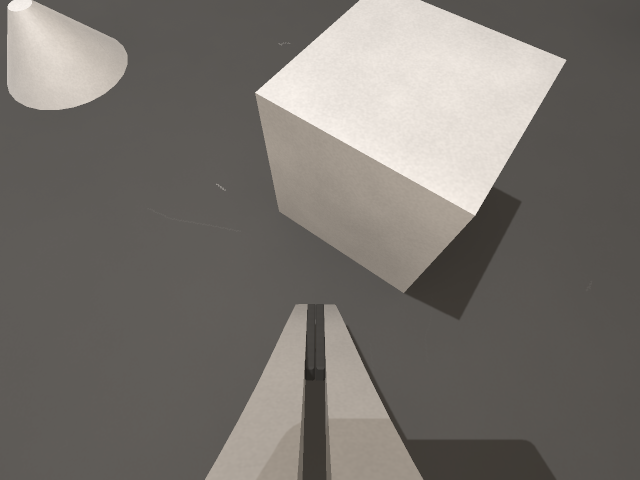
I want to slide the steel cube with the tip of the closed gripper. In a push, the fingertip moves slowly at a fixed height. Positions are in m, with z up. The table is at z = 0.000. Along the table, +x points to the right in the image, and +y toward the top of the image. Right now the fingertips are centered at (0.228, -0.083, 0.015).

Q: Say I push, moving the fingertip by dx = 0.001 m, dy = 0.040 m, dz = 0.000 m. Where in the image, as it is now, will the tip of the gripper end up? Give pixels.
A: (320, 195)

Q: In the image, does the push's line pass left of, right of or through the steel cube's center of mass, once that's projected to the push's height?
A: Left of it

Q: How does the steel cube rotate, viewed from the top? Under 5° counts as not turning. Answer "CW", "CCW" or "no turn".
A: CW

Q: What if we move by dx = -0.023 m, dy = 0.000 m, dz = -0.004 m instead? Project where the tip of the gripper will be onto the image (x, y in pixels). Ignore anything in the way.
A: (242, 312)
